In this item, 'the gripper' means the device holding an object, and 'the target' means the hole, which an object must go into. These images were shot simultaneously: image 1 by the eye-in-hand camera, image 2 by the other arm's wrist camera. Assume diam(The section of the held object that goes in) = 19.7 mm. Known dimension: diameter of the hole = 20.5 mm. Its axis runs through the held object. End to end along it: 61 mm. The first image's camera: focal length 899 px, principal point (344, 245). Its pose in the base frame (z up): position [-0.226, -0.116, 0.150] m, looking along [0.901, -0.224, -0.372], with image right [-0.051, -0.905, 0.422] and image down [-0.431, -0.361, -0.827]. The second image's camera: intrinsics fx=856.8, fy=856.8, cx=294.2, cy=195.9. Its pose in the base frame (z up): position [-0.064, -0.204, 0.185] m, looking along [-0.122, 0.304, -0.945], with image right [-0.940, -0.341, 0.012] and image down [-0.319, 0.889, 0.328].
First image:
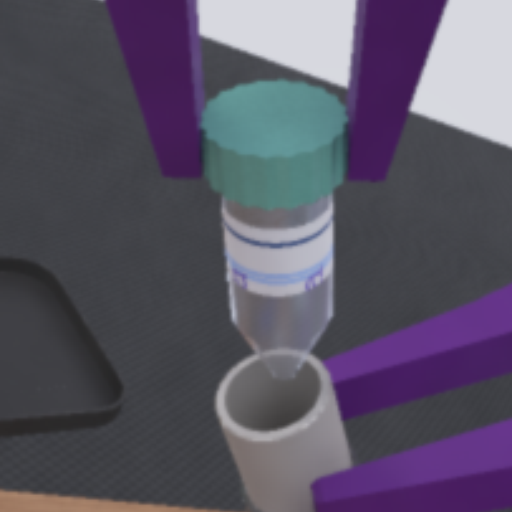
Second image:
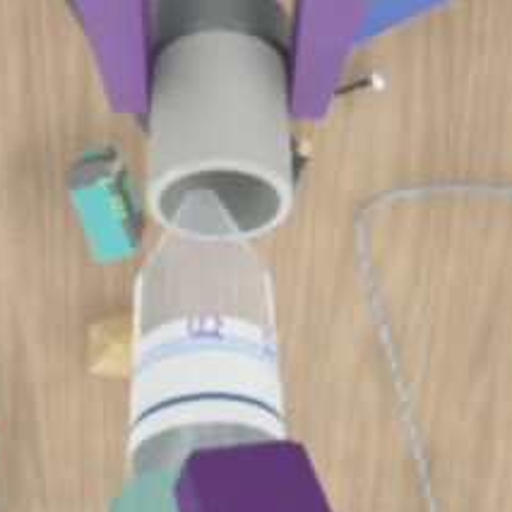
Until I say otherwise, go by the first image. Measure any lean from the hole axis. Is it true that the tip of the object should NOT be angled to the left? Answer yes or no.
yes

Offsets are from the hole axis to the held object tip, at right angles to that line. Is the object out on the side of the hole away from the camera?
Yes

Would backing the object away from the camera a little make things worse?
Yes

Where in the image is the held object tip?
(284, 371)

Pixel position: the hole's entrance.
(272, 391)

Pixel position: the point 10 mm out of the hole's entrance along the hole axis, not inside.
(262, 358)

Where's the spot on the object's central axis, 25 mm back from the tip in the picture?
(280, 281)

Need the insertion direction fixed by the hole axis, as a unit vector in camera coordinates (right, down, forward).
[0.16, 0.75, 0.64]

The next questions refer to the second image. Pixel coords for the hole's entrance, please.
(220, 204)

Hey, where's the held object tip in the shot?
(201, 199)

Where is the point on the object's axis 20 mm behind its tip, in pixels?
(204, 298)

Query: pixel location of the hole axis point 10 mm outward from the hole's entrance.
(220, 257)

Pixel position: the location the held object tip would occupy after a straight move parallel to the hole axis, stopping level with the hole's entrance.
(201, 192)

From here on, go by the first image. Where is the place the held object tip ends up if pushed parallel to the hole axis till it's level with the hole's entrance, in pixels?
(285, 375)

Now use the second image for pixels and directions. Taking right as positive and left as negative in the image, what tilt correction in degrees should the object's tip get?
2°
